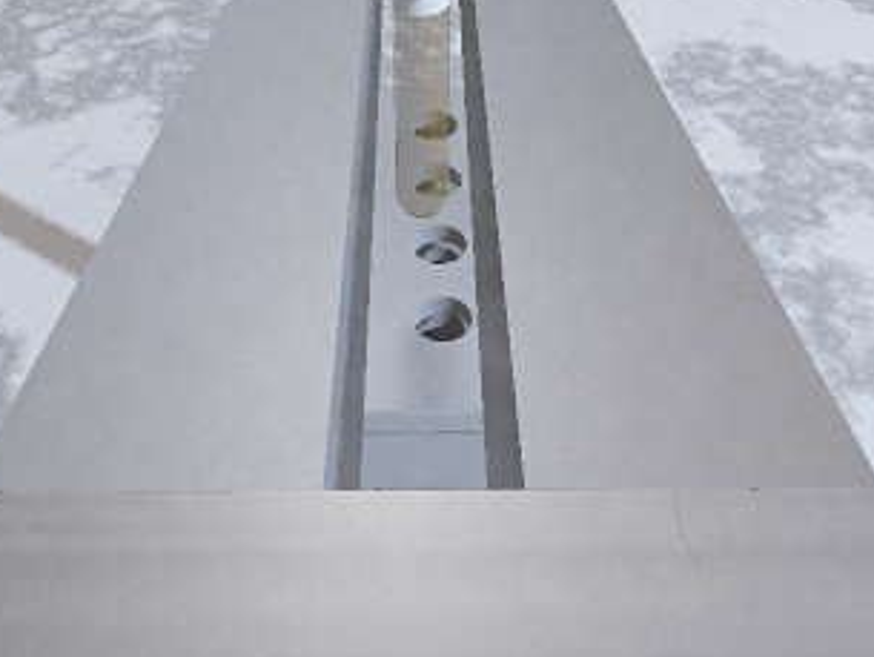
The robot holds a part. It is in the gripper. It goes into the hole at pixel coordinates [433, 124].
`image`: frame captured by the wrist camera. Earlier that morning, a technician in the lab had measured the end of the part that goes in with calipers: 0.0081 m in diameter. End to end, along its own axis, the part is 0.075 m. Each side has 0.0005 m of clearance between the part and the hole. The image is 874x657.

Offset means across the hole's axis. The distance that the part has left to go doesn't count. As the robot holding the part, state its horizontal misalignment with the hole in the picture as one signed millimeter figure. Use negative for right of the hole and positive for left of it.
+2 mm
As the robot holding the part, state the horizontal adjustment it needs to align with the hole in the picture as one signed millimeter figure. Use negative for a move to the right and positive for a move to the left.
-2 mm
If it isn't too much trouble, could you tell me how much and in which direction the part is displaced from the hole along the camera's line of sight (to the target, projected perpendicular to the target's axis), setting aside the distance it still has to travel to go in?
39 mm toward the camera
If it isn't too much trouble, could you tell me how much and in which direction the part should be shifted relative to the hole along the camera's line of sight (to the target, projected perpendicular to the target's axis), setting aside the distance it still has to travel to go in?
39 mm away from the camera
